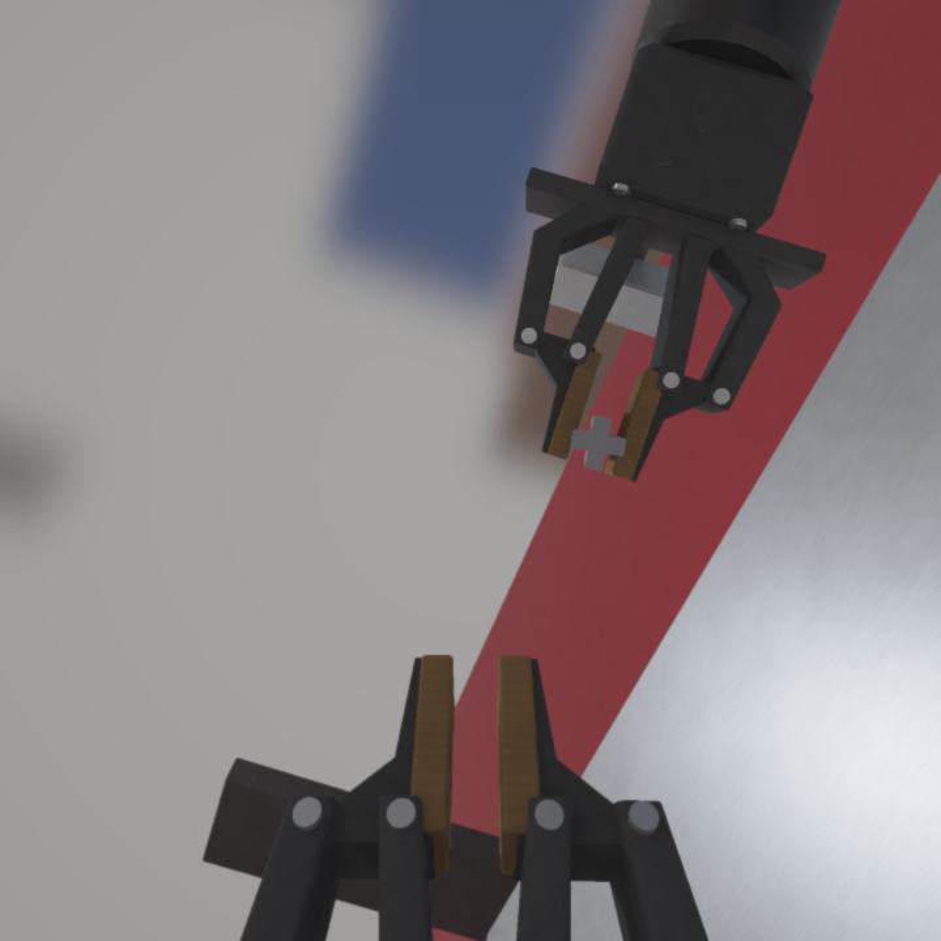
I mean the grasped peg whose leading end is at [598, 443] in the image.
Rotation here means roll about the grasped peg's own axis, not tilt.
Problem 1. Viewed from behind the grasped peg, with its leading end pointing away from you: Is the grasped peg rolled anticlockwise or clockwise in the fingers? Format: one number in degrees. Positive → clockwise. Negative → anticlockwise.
8

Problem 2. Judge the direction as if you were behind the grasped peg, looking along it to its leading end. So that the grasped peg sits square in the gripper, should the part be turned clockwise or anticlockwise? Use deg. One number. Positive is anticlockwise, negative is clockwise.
8

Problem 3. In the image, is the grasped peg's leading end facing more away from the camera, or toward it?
Toward

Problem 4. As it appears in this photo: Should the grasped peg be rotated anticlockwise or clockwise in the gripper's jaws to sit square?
Clockwise

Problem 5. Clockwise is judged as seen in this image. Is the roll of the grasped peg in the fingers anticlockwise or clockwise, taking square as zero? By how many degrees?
Anticlockwise, 8°
